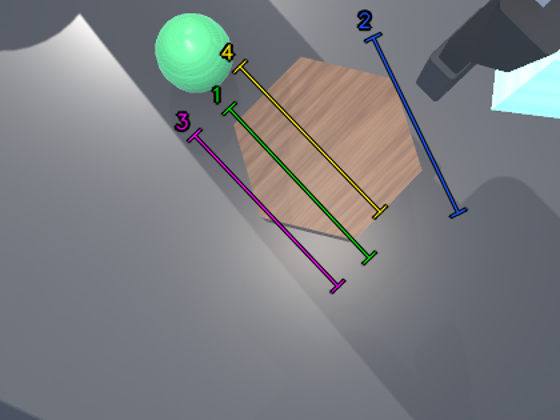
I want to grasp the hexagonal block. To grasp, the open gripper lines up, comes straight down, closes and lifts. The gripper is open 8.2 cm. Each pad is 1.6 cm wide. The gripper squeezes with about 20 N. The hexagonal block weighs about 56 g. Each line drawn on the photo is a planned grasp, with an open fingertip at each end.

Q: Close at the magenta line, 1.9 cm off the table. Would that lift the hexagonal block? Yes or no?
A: No
